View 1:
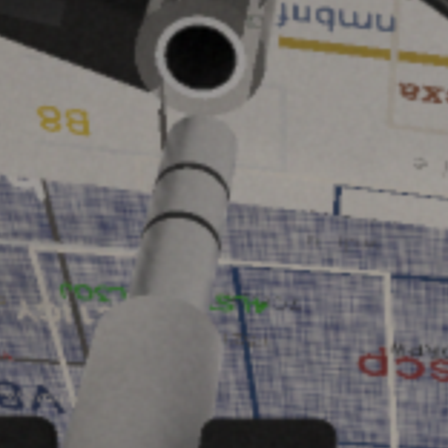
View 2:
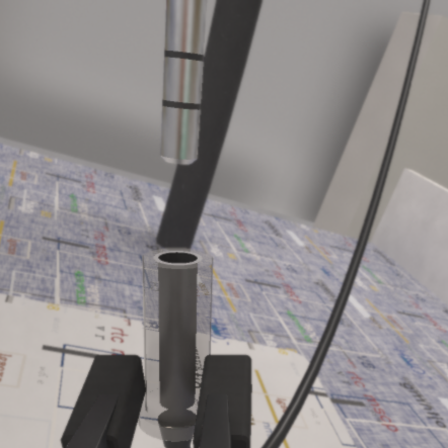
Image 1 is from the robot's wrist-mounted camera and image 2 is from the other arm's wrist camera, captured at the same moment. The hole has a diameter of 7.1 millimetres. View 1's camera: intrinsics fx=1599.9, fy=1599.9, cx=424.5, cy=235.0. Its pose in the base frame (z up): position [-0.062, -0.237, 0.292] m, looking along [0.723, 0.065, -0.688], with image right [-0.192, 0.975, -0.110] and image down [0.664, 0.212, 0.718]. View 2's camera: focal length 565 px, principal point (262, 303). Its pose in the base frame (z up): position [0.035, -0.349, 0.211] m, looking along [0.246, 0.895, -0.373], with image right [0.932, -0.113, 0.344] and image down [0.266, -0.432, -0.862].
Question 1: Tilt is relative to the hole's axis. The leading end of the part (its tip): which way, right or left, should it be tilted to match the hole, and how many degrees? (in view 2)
Right, 3°
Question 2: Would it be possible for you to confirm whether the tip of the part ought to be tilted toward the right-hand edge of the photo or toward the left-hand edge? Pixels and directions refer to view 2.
It ought to be tilted toward the right-hand edge.
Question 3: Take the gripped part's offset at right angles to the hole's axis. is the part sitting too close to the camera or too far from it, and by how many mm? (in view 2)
too far from the camera, 2.0 mm
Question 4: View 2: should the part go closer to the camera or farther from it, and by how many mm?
closer to the camera, 2.0 mm
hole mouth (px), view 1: (200, 57)
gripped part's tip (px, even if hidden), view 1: (203, 140)
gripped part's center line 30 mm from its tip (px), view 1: (158, 347)
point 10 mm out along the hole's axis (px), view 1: (189, 102)
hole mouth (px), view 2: (178, 257)
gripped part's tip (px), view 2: (178, 162)
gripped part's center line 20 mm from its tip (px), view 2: (185, 35)
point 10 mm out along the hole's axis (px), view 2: (178, 203)
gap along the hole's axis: 16.8 mm
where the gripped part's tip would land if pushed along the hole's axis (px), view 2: (178, 254)
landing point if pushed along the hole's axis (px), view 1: (221, 61)
